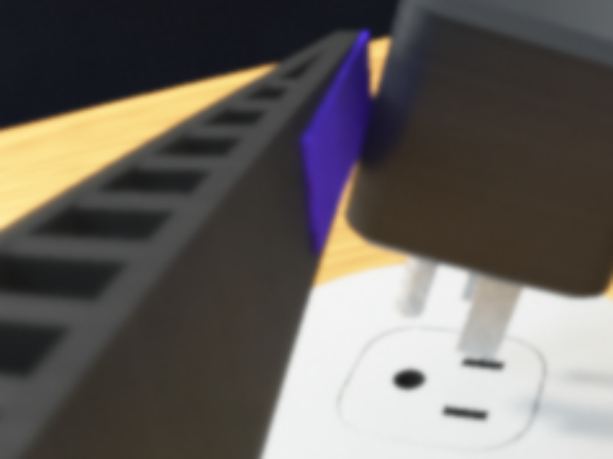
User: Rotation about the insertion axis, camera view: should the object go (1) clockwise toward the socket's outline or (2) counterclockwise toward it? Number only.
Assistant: 1
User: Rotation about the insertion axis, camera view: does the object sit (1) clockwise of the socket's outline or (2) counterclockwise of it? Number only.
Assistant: 2
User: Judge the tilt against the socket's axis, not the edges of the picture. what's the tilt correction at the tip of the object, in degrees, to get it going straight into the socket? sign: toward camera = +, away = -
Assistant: +5°
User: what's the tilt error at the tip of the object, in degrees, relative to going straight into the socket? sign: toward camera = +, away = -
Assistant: -5°
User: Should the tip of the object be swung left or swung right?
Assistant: It should be swung right.
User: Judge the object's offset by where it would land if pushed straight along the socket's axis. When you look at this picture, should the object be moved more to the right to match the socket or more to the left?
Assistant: left
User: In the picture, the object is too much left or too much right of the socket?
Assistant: Too much right
